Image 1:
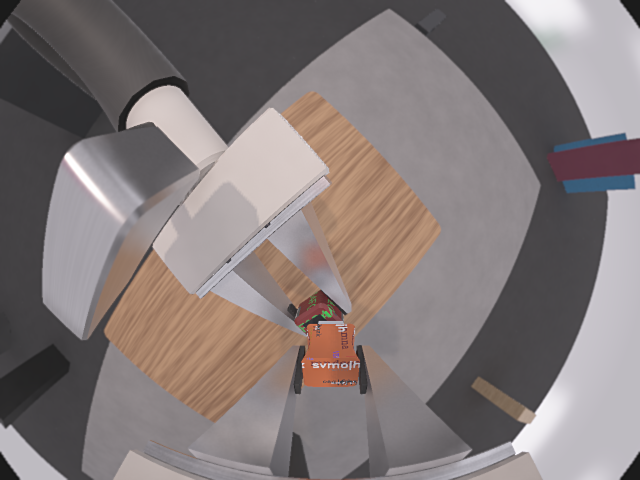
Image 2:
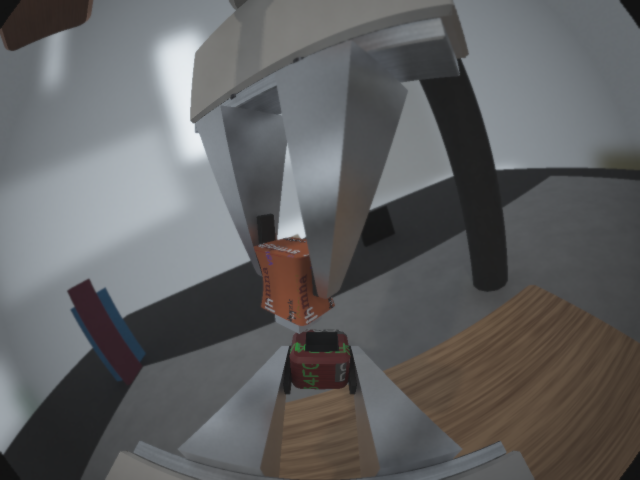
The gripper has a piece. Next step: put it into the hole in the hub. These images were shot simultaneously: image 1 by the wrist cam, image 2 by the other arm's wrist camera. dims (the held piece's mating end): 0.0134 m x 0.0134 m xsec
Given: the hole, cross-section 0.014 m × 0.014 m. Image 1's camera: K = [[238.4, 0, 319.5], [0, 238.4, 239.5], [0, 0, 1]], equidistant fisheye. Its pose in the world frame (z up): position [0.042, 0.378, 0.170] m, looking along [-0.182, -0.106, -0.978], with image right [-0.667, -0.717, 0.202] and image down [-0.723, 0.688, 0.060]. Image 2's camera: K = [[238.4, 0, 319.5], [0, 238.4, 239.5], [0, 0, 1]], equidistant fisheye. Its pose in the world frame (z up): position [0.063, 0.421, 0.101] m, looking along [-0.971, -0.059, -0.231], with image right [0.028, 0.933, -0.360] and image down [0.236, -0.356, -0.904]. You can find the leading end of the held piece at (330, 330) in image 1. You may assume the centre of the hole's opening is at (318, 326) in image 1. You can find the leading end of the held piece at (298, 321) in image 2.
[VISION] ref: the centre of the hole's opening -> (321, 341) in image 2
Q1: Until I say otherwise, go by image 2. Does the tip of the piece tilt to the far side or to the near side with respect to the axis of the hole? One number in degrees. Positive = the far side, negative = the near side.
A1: 0

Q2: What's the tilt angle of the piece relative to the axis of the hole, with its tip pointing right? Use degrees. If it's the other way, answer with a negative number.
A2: +2

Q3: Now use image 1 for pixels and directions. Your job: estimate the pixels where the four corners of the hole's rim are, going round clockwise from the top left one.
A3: (302, 324), (319, 313), (334, 328), (317, 338)

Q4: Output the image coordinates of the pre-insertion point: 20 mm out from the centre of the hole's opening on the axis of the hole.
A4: (315, 349)

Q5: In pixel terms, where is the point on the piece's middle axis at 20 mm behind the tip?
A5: (330, 355)

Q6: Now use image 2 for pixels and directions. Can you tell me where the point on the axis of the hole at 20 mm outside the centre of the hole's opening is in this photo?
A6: (322, 301)

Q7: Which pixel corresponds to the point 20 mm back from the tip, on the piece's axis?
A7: (295, 277)

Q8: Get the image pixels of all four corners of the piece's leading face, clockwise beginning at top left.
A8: (277, 322), (298, 310), (320, 319), (299, 334)

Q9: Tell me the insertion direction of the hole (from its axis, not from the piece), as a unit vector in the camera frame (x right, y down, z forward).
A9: [0.00, 0.97, 0.24]

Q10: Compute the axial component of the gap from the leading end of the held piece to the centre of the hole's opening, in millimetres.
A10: 10 mm

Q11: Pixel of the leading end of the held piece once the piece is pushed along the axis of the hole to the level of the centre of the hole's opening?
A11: (299, 340)

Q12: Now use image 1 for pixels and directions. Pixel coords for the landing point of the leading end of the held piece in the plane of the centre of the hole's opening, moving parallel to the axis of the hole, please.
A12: (331, 319)

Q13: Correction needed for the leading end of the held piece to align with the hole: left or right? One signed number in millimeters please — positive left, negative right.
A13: +7

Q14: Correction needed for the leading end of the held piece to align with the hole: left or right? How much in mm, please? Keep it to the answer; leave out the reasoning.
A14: Left, 7 mm
